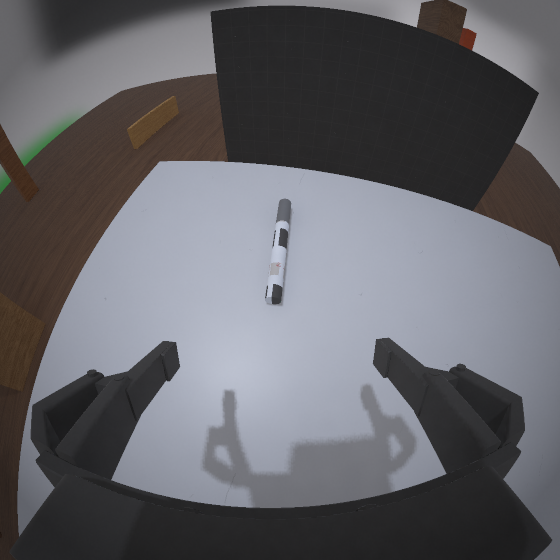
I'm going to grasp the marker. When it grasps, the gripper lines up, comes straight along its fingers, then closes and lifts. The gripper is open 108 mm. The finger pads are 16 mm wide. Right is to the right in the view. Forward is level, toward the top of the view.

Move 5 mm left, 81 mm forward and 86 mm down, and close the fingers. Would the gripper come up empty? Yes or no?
No

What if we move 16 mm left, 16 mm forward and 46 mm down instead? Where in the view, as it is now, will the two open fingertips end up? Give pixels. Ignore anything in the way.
(183, 347) and (328, 348)

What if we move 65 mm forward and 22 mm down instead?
(203, 275) and (349, 273)

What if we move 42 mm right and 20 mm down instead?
(255, 365) and (418, 354)

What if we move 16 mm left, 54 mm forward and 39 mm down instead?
(188, 298) and (326, 297)

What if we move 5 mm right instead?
(186, 355) and (381, 351)

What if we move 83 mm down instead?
(213, 377) and (339, 375)

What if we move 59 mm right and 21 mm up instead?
(288, 349) and (475, 330)

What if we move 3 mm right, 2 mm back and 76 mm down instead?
(214, 379) and (344, 376)
